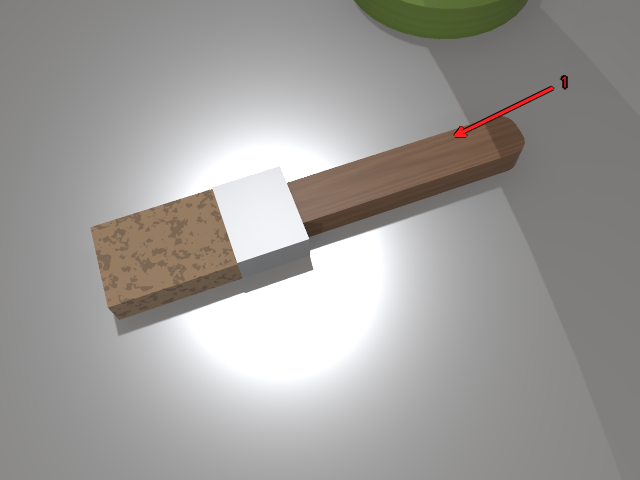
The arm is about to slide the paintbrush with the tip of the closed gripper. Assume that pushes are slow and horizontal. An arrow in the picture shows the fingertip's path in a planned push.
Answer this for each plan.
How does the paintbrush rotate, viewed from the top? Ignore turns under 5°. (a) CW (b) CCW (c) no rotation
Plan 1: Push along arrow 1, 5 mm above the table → c
